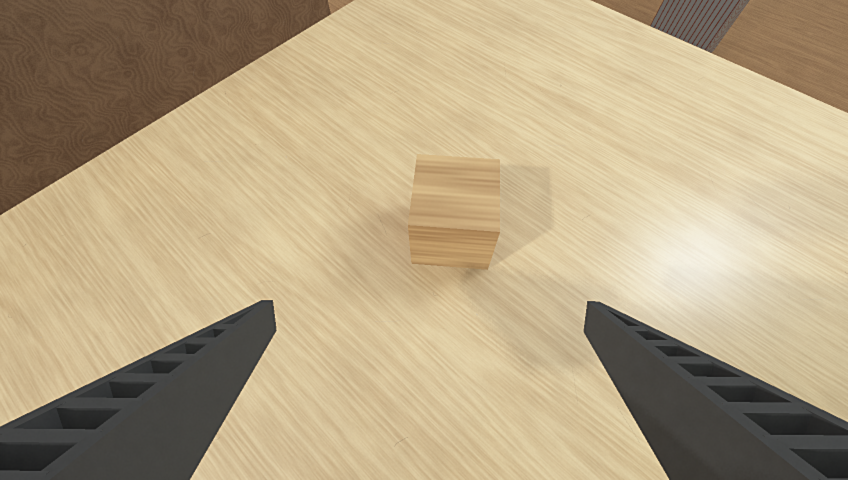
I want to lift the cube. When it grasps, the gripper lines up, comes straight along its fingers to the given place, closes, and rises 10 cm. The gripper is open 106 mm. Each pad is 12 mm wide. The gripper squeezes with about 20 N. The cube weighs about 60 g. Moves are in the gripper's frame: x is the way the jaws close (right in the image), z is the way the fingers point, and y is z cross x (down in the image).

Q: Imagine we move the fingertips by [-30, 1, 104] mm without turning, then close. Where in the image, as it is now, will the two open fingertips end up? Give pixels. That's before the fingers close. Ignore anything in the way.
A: [290, 235] and [467, 235]

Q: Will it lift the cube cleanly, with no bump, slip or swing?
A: No
